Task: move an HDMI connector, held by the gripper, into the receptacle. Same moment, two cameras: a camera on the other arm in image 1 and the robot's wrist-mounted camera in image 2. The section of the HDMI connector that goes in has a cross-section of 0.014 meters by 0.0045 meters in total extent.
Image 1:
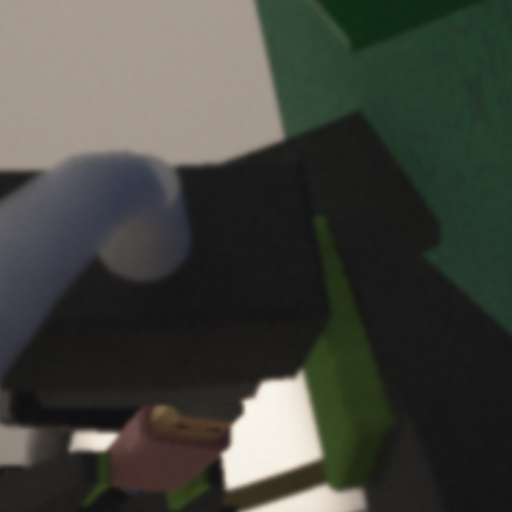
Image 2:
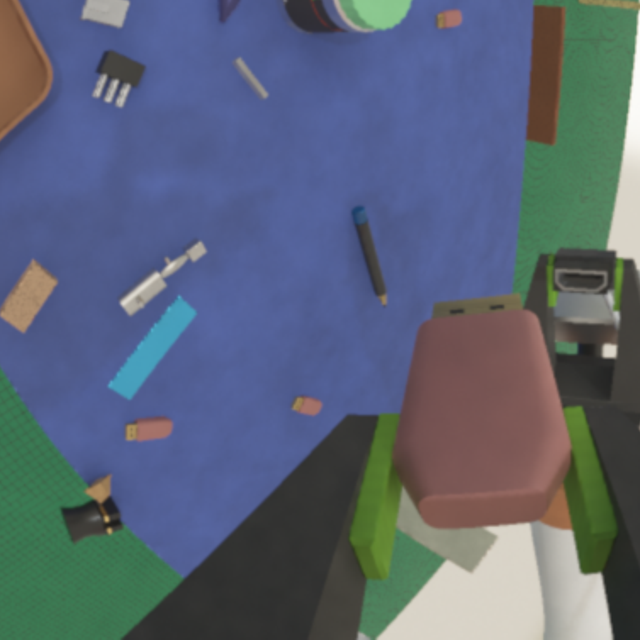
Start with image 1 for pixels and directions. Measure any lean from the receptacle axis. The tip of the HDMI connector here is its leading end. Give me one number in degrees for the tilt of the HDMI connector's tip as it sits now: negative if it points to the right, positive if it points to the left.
-18°
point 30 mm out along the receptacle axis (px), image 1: [150, 434]
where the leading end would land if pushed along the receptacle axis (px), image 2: [549, 240]
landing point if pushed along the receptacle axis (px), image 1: [249, 234]
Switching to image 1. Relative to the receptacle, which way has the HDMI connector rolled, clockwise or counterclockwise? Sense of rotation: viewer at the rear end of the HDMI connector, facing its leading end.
counterclockwise
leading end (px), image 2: [478, 309]
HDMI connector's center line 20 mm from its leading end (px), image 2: [480, 382]
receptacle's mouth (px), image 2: [580, 280]
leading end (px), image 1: [207, 407]
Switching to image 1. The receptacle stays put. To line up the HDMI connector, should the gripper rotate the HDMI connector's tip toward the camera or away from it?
Rotate the tip 13° toward the camera.
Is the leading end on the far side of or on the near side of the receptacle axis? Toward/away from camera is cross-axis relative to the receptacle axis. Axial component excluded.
far side
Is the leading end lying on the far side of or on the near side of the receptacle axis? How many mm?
far side, 13.7 mm
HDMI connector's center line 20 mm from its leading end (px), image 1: [166, 447]
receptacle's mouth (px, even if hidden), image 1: [147, 363]
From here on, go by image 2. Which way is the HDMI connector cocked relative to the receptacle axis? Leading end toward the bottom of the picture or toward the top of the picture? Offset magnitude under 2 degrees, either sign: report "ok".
up
